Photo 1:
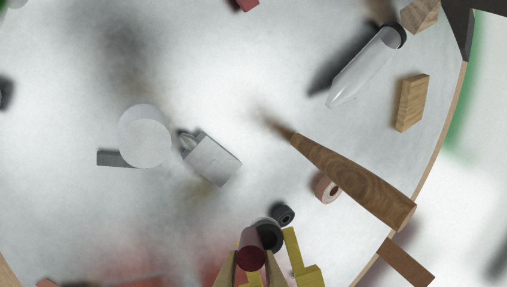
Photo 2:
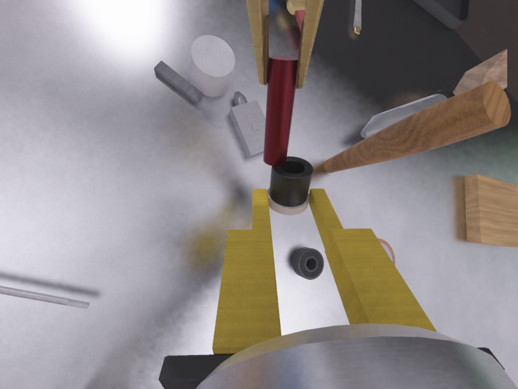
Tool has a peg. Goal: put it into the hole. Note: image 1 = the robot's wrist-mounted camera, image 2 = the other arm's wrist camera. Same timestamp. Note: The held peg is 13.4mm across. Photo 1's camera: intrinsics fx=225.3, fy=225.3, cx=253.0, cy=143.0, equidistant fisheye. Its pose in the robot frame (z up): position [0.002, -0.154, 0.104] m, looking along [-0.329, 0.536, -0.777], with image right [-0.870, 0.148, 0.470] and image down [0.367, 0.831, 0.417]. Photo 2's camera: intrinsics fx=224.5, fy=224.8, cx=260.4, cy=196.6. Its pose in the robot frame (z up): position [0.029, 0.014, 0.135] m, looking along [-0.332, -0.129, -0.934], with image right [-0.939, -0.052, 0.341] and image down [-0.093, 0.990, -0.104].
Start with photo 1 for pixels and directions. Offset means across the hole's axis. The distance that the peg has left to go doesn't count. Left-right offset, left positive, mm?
10.9 mm
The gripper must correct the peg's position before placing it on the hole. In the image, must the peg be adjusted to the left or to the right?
To the right
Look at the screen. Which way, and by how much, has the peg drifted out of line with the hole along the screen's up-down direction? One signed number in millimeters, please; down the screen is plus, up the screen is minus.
-3.1 mm
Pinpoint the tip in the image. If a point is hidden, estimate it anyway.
[250, 235]
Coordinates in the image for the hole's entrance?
[266, 240]
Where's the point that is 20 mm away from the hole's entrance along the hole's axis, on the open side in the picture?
[269, 247]
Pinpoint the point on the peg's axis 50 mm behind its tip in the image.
[250, 258]
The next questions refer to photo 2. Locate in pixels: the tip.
[274, 160]
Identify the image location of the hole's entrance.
[292, 166]
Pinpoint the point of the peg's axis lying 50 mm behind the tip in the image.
[284, 61]
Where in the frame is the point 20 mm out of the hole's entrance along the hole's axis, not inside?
[297, 132]
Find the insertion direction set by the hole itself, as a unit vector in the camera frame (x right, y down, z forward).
[-0.04, 0.77, 0.63]
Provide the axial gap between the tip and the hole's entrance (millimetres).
0.1 mm
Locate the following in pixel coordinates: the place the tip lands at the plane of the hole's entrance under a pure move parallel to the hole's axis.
[274, 160]
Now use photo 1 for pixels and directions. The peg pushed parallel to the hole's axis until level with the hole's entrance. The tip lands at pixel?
[250, 235]
